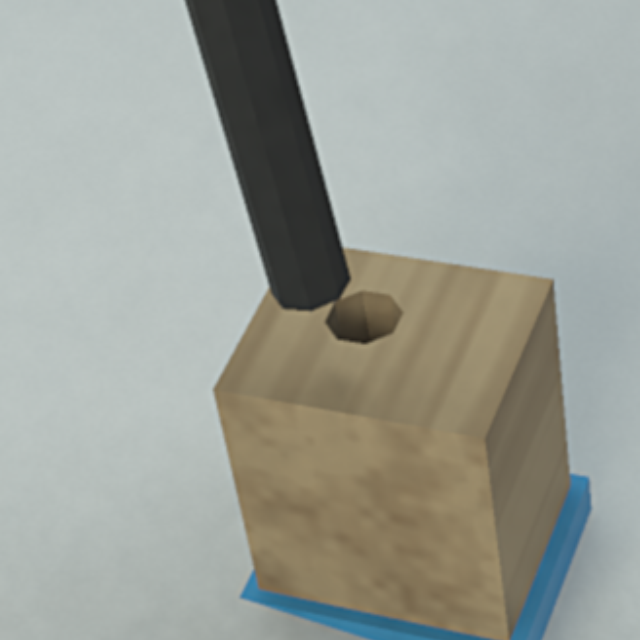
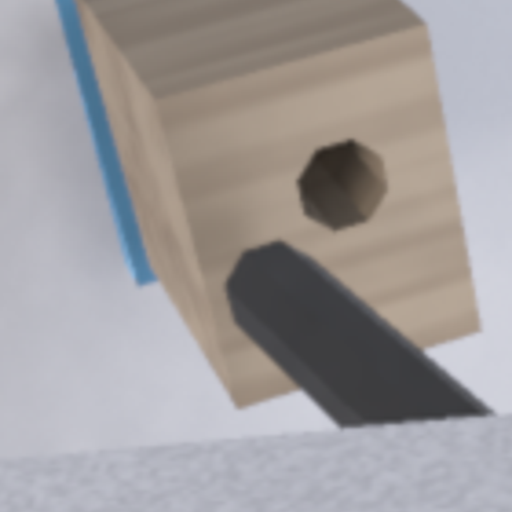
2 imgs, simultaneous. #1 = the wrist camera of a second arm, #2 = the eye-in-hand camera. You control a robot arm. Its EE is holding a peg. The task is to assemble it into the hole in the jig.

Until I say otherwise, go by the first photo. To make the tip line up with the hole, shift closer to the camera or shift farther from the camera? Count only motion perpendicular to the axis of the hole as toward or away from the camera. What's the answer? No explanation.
farther

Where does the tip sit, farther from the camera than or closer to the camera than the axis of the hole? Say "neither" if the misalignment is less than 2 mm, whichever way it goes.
closer

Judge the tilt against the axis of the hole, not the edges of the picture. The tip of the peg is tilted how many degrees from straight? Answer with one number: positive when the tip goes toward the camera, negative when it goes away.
+6°
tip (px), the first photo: (311, 287)
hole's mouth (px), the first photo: (363, 317)
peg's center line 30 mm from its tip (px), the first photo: (245, 53)
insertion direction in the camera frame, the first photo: [0.15, 0.72, 0.68]
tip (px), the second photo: (272, 288)
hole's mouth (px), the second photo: (343, 185)
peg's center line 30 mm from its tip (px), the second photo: (393, 400)
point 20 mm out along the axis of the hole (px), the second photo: (414, 270)
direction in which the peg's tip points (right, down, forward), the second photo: [-0.44, -0.43, 0.79]
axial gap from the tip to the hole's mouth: 15.2 mm
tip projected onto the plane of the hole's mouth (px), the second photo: (225, 222)
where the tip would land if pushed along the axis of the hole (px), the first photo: (329, 387)
